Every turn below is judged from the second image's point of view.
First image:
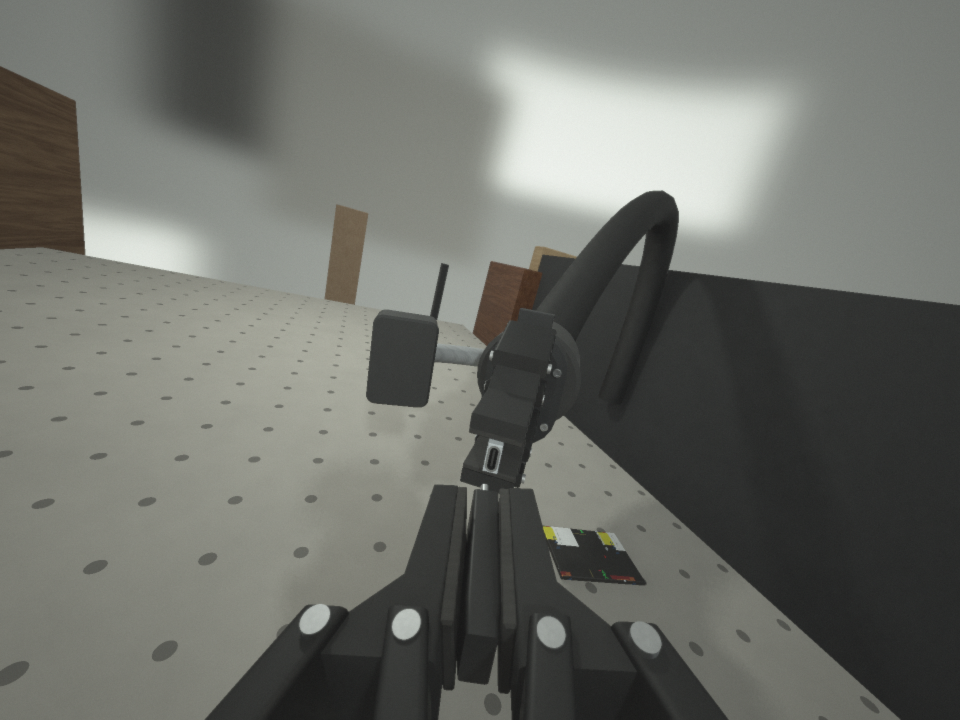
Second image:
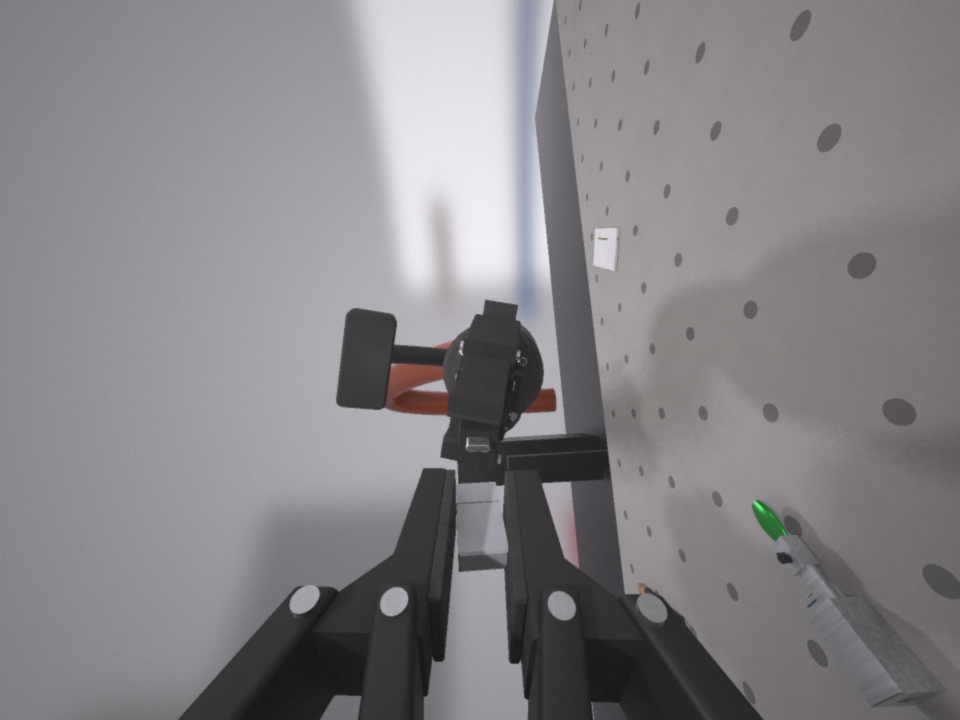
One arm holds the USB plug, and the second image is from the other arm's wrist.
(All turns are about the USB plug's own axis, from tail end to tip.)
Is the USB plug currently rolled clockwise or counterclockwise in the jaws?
counterclockwise
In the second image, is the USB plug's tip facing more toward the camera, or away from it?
toward
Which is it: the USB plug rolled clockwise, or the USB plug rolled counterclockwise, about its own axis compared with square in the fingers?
counterclockwise
